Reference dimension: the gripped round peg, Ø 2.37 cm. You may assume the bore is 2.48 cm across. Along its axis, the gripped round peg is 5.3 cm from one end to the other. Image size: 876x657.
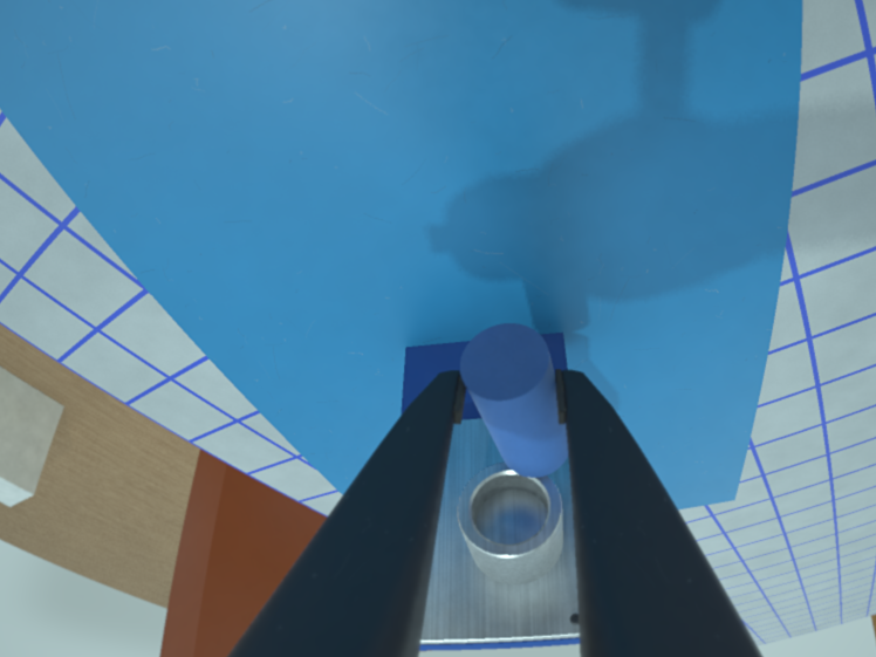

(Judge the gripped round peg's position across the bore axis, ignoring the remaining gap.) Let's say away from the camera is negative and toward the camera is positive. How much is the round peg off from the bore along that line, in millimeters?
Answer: -20.4 mm
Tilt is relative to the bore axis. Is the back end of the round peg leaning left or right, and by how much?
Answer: Left, 6°
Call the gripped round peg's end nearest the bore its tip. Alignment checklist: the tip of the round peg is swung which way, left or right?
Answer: right
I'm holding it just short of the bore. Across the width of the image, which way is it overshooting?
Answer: To the right.
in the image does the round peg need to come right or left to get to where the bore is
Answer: left
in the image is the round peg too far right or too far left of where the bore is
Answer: too far right
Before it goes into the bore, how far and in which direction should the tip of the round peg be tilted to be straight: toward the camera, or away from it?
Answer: 4° toward the camera
